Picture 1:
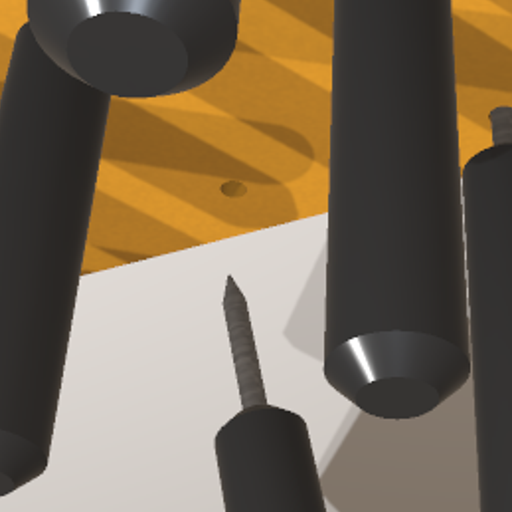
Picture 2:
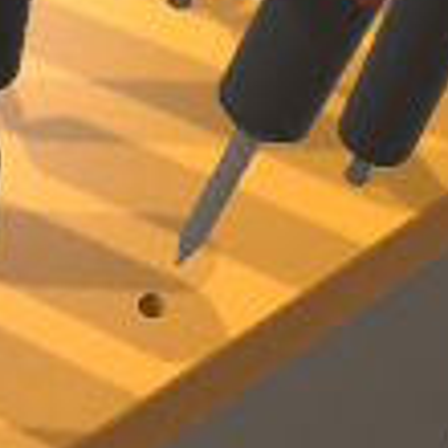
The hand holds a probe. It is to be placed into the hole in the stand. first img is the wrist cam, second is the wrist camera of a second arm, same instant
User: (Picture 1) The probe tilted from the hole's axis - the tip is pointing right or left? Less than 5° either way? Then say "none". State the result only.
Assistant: left

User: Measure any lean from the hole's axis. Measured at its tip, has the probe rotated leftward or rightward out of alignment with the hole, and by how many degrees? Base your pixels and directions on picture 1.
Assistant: Leftward, 11.9°

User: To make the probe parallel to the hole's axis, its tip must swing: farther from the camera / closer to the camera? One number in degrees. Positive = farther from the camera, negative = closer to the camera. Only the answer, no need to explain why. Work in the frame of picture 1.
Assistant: -8.0

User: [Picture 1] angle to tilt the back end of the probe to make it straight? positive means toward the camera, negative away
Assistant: -8.0°

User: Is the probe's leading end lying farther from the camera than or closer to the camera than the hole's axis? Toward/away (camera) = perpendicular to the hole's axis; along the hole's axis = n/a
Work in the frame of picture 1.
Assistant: farther

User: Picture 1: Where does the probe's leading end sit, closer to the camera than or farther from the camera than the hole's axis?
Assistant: farther

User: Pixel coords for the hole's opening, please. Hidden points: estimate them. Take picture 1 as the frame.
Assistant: (233, 189)

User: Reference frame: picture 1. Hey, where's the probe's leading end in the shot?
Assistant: (229, 275)

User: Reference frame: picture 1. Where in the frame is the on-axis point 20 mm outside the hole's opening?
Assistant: (220, 339)

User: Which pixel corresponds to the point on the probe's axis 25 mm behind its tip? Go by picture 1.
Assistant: (267, 467)

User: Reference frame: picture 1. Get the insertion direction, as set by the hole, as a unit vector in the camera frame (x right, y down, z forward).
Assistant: [0.02, -0.80, 0.59]

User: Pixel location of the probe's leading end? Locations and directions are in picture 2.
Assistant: (177, 263)

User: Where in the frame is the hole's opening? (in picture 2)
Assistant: (151, 305)

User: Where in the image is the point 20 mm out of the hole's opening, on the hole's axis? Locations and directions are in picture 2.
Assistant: (190, 194)

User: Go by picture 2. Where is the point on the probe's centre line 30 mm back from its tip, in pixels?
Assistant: (303, 34)

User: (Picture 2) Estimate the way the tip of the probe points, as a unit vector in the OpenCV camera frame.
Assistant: [-0.29, 0.62, 0.73]

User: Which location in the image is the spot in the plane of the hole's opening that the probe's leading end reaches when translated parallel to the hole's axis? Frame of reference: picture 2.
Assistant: (157, 319)

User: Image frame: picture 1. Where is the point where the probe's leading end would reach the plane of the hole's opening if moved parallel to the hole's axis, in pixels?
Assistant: (235, 199)

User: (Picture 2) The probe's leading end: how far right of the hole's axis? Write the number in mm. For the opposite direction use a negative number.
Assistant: +1.1

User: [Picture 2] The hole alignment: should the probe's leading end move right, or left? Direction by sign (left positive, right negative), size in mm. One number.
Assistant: +1.1
